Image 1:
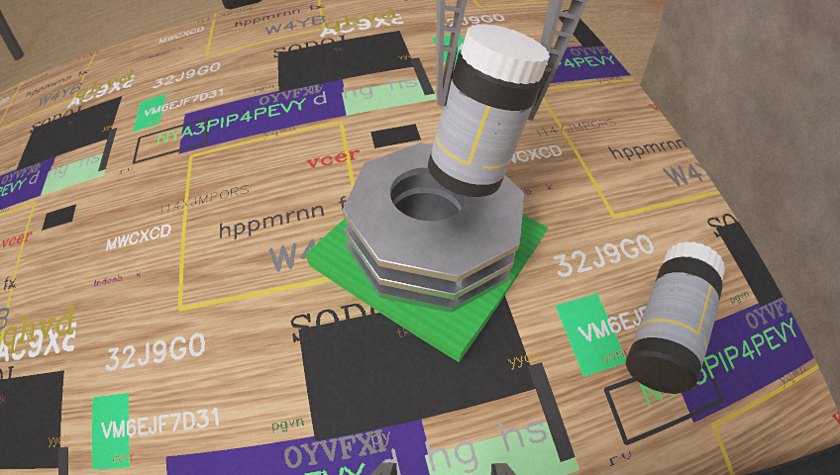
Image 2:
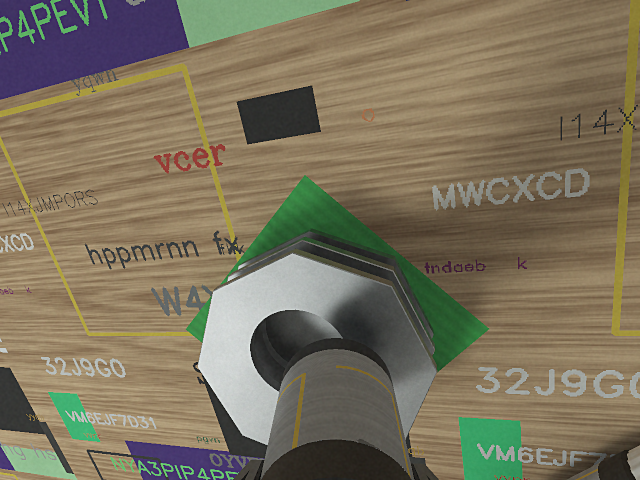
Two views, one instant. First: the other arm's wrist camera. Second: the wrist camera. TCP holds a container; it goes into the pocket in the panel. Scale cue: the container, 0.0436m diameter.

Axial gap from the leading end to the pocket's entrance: 16 mm

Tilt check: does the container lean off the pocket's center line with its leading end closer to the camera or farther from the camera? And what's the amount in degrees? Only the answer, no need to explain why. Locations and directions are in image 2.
Farther, 6 degrees

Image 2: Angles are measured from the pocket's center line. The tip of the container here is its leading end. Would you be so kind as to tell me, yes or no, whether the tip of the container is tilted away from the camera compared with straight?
Yes
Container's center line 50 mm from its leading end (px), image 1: x=489, y=99
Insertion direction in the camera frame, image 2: [0.21, -0.31, 0.93]
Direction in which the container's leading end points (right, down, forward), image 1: [-0.21, 0.69, 0.70]
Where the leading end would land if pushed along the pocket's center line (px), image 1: x=461, y=193
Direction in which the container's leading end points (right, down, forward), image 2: [0.05, -0.26, 0.96]
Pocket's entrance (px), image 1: x=428, y=192
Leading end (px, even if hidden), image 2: x=336, y=385
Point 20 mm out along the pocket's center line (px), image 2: x=286, y=383
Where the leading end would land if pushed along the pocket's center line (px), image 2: x=342, y=362
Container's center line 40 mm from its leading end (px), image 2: x=336, y=460
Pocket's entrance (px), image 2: x=298, y=355

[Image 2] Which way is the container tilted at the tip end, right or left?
Left

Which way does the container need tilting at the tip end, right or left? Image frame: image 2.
Right
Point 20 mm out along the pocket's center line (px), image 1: x=430, y=167
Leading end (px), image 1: x=464, y=174
